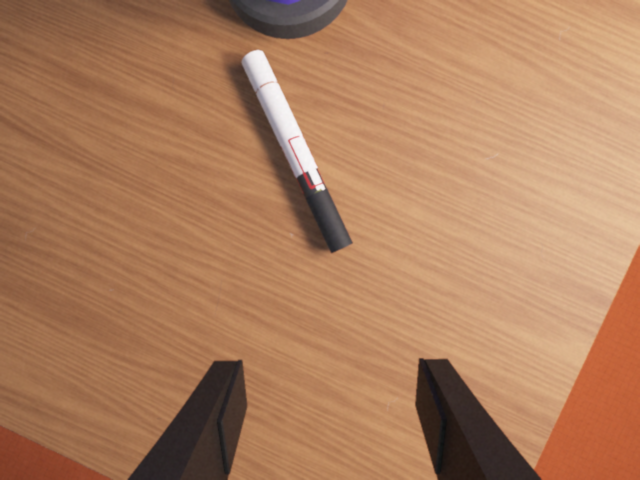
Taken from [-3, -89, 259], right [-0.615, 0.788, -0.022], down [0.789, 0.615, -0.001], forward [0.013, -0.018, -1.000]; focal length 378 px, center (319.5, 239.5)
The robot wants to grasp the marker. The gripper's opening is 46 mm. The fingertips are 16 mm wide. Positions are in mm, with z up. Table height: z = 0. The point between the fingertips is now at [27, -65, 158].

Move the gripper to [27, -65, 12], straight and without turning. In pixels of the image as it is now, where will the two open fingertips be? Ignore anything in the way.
[294, 298] and [364, 298]

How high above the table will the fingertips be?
12 mm

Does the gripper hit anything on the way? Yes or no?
No

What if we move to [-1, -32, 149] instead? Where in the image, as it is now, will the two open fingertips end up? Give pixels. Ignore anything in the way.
[399, 368] and [560, 367]

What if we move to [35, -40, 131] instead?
[305, 420] and [442, 419]
